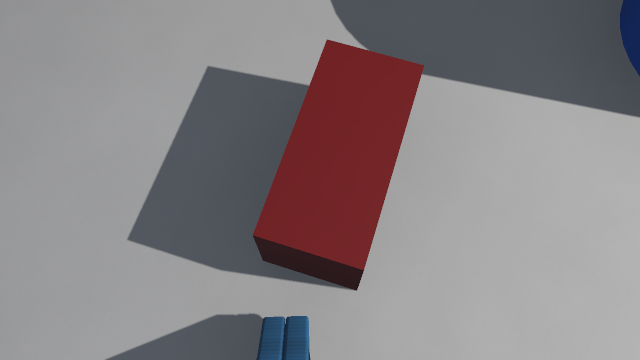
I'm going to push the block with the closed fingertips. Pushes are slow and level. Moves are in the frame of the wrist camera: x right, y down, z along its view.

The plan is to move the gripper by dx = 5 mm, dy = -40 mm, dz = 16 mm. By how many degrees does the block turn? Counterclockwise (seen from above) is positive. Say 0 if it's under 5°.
-7

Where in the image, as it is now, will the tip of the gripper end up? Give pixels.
(303, 211)

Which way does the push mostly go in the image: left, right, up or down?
up

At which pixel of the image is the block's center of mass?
(341, 165)
